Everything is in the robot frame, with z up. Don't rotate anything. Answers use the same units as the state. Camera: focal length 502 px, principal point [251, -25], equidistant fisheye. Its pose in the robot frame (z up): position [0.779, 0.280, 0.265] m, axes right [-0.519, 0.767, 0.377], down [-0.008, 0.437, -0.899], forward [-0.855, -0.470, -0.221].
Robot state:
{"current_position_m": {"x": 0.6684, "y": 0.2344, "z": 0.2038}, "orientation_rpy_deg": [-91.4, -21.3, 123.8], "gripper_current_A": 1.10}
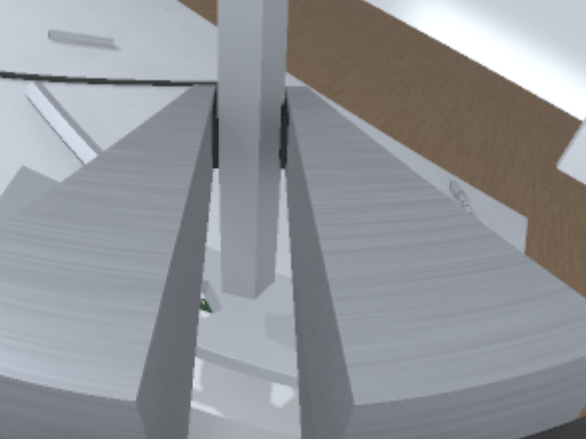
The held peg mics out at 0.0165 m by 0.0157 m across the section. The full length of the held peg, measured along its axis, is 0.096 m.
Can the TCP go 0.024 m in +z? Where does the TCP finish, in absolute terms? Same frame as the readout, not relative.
{"x": 0.6684, "y": 0.2344, "z": 0.2278}
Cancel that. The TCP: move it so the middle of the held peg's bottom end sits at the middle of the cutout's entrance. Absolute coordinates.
{"x": 0.6738, "y": 0.2238, "z": 0.1885}
